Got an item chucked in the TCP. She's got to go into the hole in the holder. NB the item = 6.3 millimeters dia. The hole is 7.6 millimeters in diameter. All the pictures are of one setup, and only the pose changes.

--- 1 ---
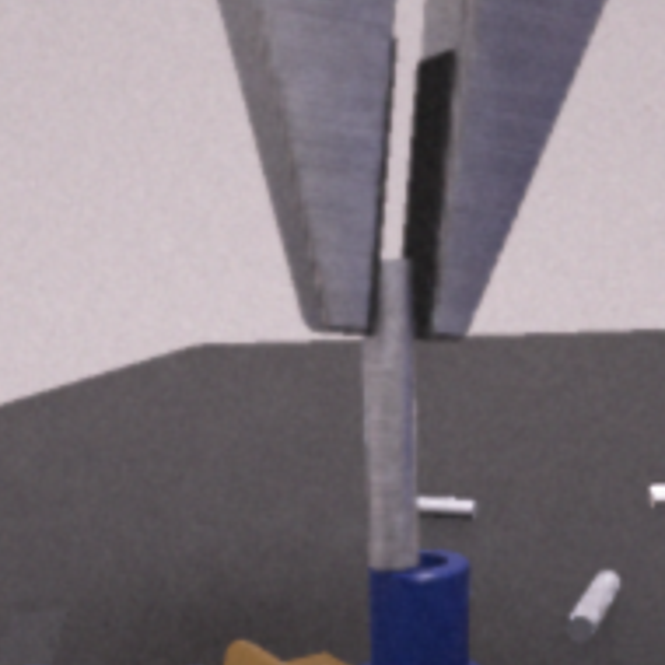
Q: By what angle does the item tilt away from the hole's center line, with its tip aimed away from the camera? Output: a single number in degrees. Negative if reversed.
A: -5.3

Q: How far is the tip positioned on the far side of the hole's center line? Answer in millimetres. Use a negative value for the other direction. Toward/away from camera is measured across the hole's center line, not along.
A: -2.8
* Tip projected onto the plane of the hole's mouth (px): [393, 567]
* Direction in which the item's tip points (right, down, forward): [0.04, 0.98, 0.20]

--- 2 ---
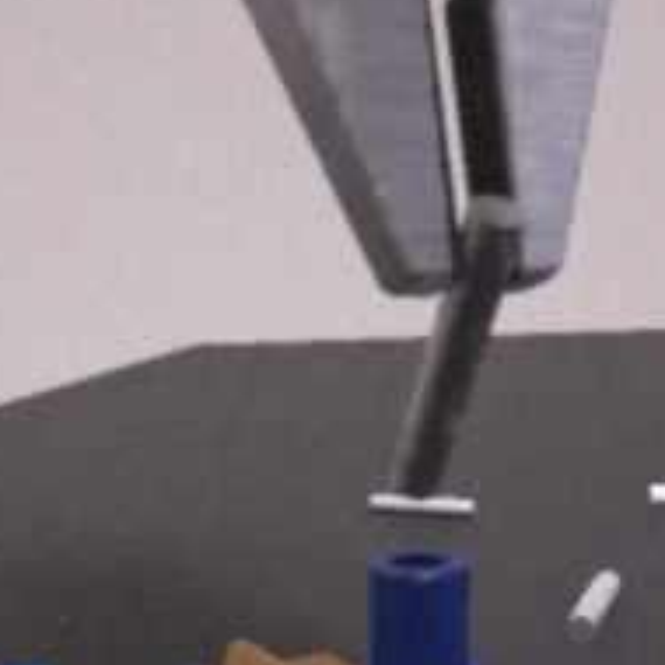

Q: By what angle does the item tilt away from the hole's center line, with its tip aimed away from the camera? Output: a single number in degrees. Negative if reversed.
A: 28.8

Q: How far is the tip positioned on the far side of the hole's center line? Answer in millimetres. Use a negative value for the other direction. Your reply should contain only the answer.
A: -0.3
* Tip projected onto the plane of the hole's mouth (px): [414, 561]
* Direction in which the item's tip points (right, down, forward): [-0.16, 0.68, 0.72]

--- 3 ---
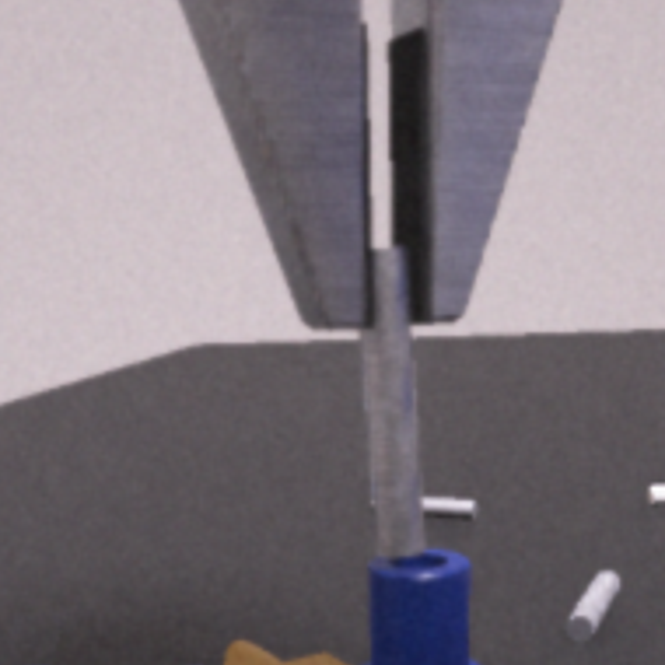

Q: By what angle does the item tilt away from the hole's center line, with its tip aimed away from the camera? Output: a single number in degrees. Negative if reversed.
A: -1.6

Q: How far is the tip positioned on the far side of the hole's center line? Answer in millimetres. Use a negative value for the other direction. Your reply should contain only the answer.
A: -1.4
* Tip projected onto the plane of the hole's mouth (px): [401, 564]
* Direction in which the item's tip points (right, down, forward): [0.09, 0.96, 0.26]

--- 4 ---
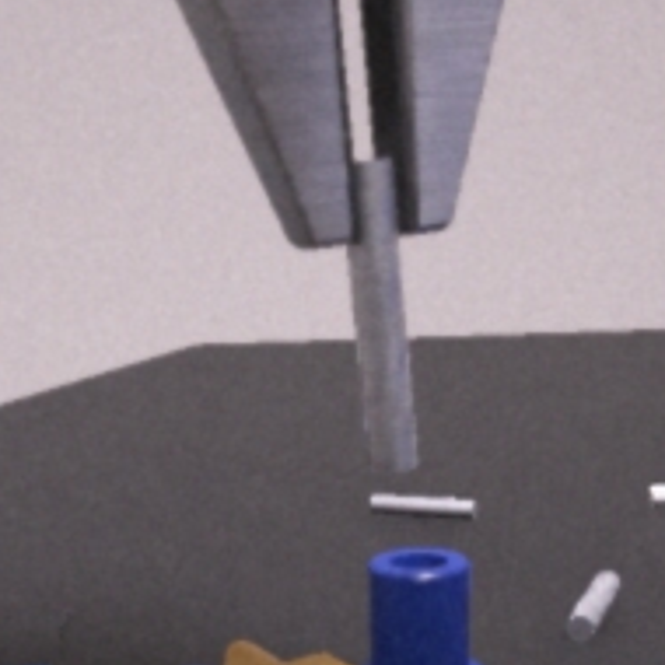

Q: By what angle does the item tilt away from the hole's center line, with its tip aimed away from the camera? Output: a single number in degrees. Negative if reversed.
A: 3.8

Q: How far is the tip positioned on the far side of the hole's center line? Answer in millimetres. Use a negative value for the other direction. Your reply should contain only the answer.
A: 3.2
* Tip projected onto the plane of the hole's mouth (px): [395, 554]
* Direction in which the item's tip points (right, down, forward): [0.12, 0.93, 0.35]

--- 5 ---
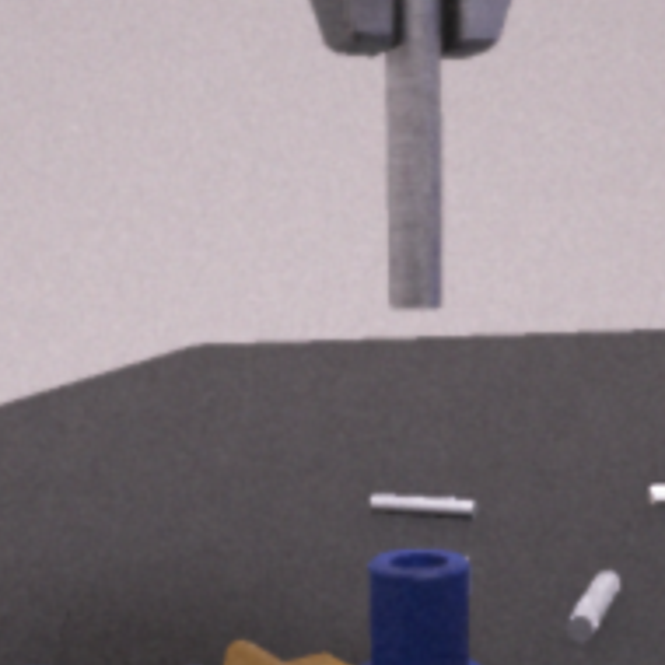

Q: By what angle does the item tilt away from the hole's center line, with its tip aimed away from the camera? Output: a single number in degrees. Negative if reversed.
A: 0.0

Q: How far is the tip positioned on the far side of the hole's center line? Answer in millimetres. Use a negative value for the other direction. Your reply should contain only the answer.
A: 0.0
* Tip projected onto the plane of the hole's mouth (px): [418, 561]
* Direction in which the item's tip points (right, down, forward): [0.04, 0.96, 0.29]

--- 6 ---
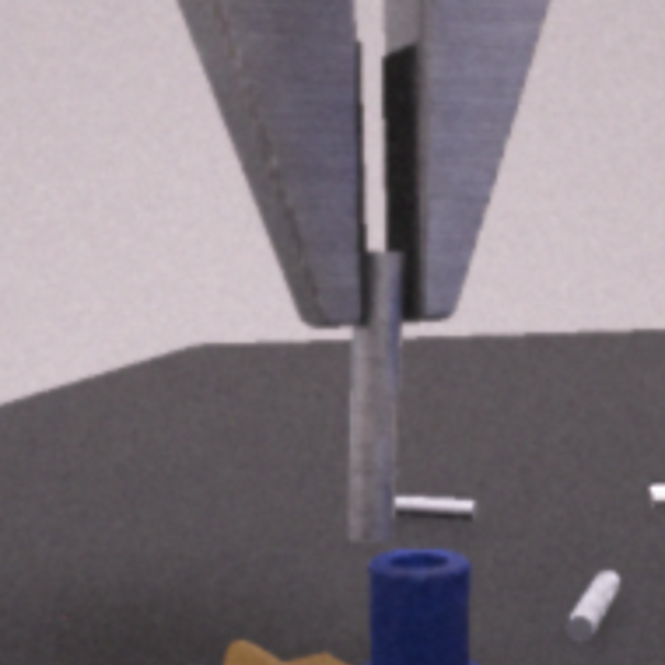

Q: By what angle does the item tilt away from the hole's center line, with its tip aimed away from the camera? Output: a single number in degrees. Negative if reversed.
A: -1.5

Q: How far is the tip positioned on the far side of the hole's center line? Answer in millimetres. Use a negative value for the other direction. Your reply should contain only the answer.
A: 6.8
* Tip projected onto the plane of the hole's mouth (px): [370, 548]
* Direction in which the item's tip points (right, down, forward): [-0.02, 0.96, 0.27]

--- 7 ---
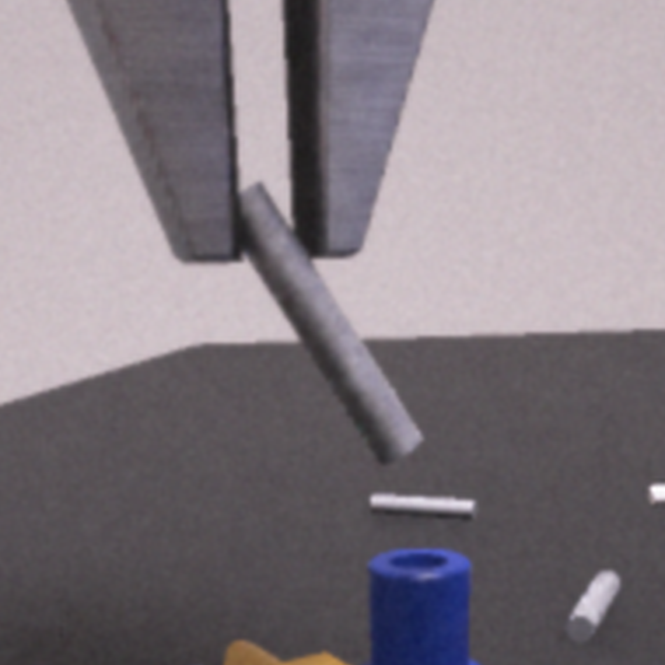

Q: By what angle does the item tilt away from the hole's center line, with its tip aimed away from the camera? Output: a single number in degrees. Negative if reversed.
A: 4.1

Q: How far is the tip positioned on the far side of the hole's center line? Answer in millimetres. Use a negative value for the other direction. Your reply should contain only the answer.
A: 3.3
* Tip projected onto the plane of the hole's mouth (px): [402, 554]
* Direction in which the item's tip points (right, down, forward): [0.55, 0.79, 0.26]

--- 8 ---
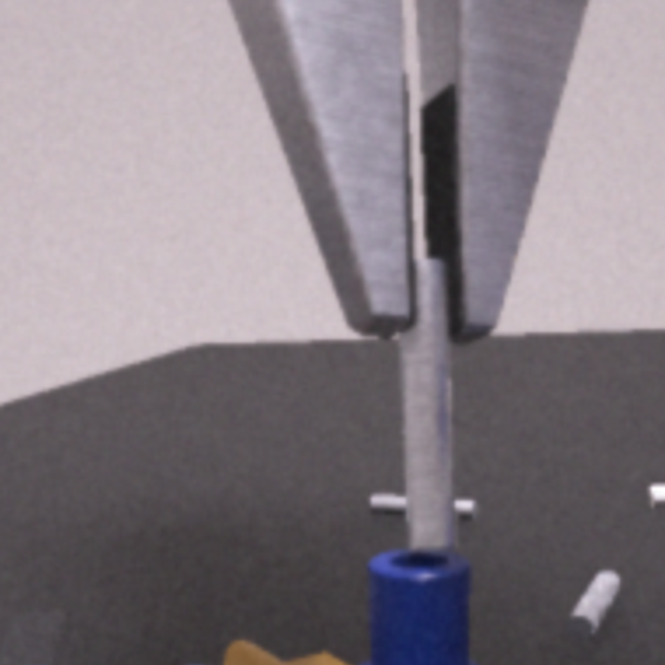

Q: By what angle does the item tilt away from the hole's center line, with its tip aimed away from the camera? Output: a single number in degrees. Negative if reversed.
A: -18.1

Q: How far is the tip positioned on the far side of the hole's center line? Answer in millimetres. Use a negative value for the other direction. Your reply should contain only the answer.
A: 1.0
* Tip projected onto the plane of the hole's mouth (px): [432, 558]
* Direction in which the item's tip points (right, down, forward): [0.04, 1.00, -0.02]
